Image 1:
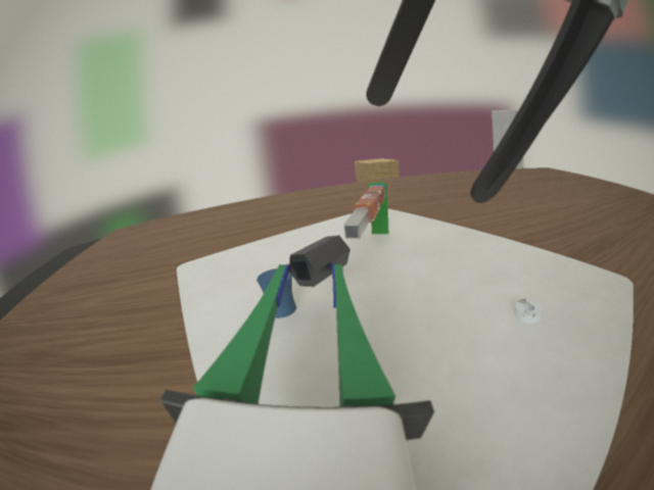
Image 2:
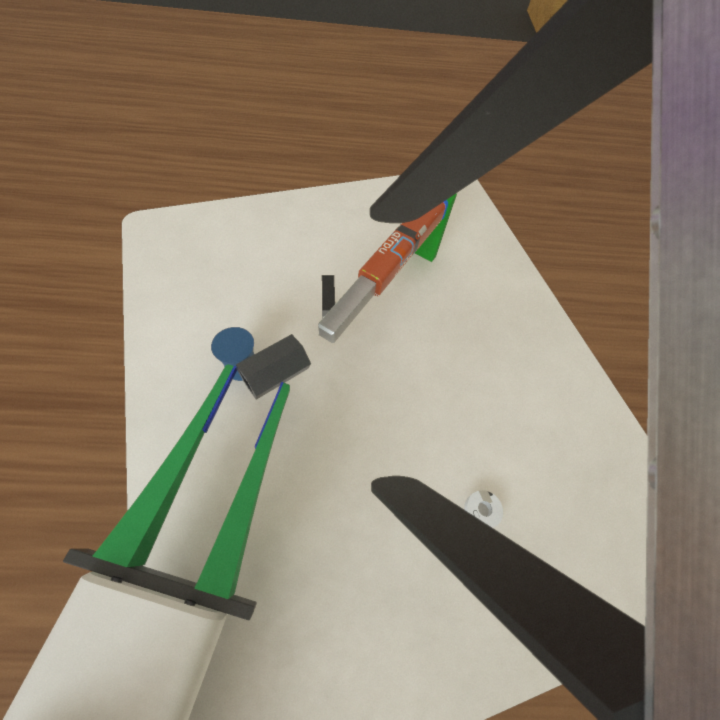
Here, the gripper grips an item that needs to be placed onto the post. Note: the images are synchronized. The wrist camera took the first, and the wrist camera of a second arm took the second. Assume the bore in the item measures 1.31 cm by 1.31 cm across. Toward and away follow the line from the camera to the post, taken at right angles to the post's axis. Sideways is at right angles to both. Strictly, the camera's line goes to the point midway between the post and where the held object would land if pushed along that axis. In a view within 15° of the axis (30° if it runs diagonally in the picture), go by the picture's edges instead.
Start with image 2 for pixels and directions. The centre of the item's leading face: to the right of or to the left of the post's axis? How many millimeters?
Left, 4.9 mm
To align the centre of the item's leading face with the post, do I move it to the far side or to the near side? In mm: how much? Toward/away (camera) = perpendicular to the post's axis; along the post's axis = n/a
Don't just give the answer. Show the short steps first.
Image 2: leading end at (300, 351), post at (324, 335)
Image 1: leading end at (336, 249), post at (351, 231)
Let g be the gap along the axis, d the offset away from image 2's camera, and s the offset to the right in image 2
s ≈ -4.9 mm
In image 2 it looks 18.3 mm out along the axis: 0.9 g + 0.43 d = 18.3
In image 1 it looks 17.5 mm out along the axis: 0.4 g + 0.89 d - 0.23 s = 17.5
Solving: g = 14.7 mm, d = 11.8 mm
=> Near side, 11.8 mm
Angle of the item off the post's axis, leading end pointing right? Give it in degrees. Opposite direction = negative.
19
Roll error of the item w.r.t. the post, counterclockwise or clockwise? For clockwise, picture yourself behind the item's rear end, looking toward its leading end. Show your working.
Across its leading end, its midline runs from (290, 340) to (310, 363)
Matched to the post, that would run from (290, 338) to (311, 365)
So it's rolled about 12° counterclockwise
=> Counterclockwise
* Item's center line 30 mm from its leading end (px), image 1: (310, 265)
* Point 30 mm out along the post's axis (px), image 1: (341, 246)
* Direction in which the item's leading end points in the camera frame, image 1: [0.60, -0.33, 0.72]
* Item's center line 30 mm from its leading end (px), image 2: (259, 375)
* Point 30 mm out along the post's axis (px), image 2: (295, 369)
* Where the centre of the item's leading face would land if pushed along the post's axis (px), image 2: (314, 335)
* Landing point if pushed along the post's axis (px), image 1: (341, 242)
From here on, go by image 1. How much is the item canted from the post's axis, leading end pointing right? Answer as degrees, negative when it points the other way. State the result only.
20
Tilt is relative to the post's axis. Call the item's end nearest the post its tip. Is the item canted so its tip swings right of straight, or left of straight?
Right
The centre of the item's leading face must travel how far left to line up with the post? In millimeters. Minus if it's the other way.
-7.7
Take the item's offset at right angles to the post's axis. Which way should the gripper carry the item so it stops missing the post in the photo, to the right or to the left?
It should carry it to the right.
